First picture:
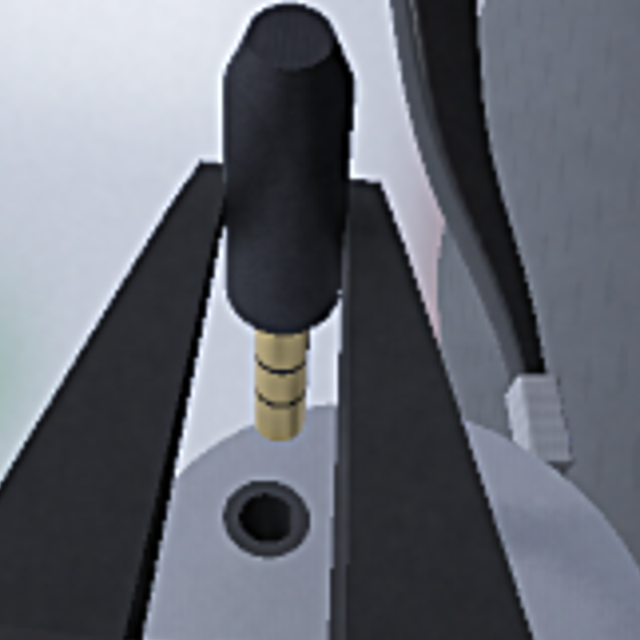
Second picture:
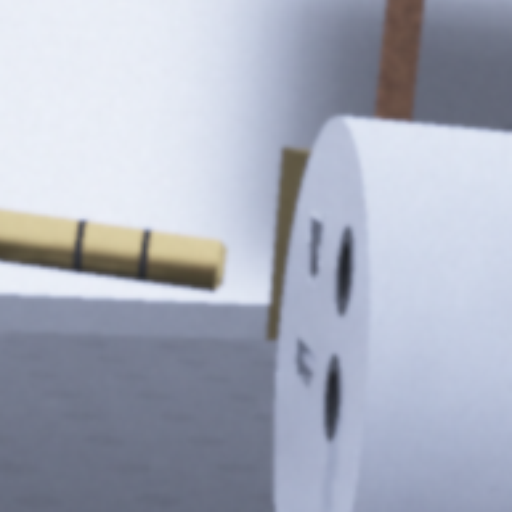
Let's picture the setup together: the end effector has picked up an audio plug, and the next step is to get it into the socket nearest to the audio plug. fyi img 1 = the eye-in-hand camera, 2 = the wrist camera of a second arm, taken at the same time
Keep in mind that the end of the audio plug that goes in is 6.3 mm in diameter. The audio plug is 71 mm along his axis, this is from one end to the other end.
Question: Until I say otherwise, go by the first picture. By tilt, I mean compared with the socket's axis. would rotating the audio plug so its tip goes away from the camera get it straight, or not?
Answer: no
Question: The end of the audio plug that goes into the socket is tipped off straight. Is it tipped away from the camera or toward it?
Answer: away
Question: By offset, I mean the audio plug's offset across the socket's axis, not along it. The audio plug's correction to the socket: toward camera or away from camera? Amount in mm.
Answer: Toward camera, 3.9 mm.
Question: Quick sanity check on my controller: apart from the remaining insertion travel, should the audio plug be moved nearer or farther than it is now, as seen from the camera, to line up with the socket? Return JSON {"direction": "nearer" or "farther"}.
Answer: {"direction": "nearer"}
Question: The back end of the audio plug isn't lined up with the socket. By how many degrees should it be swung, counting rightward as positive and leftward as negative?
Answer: +3°
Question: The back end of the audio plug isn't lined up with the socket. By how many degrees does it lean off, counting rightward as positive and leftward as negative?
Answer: -3°
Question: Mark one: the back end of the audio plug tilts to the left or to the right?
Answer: left
